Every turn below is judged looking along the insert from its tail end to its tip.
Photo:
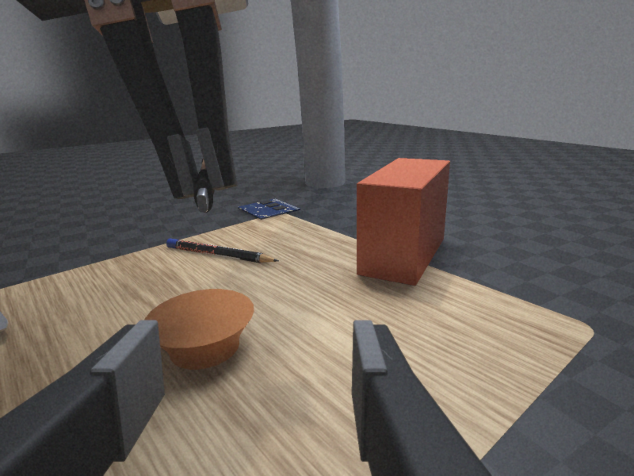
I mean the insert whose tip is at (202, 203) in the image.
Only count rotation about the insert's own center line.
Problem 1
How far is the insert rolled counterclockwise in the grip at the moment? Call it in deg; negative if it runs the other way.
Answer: 9.2
